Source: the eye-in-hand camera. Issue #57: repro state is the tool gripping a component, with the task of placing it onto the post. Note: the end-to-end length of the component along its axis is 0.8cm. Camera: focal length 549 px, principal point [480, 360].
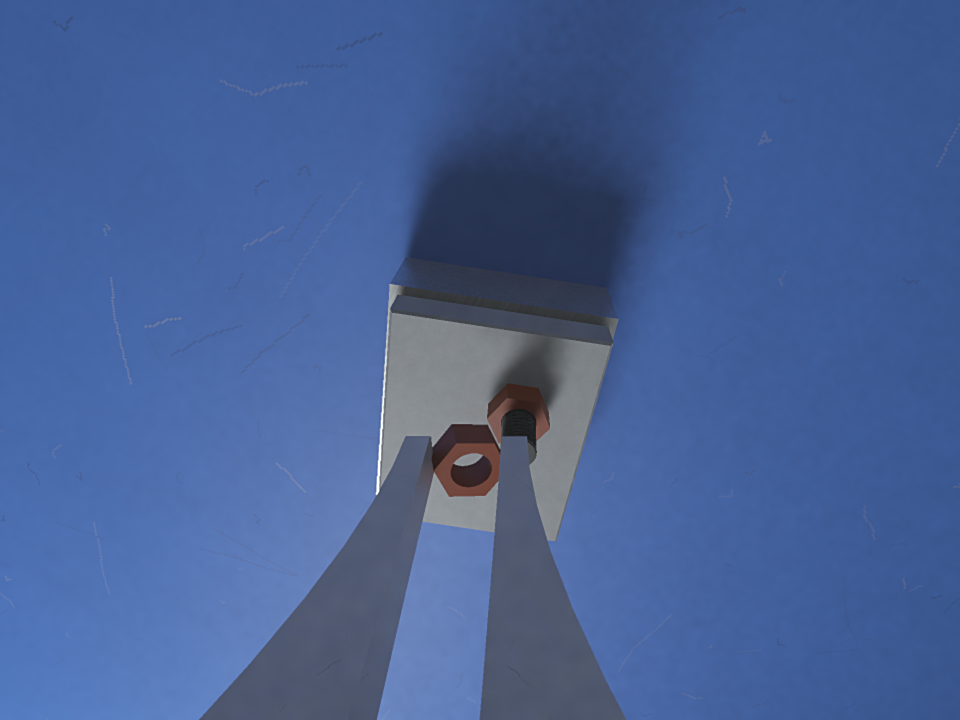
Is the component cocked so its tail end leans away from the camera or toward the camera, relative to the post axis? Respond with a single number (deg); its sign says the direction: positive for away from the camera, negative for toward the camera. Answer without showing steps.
-1.3

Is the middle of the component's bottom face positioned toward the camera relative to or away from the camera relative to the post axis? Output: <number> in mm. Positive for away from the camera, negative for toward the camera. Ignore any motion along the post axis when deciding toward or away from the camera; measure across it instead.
-3.7

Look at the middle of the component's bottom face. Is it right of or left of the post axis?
Left

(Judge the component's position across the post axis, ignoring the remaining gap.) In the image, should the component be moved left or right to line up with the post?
Right

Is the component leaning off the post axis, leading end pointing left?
Yes

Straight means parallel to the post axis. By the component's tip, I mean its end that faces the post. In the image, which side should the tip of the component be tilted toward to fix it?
Right
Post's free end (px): [518, 454]
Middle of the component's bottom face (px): [465, 449]
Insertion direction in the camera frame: [0.06, -0.48, 0.88]
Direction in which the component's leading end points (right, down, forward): [-0.19, -0.46, 0.87]
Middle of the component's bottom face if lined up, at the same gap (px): [518, 465]
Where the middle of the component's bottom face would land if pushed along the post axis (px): [467, 439]
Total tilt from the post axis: 14.4 degrees
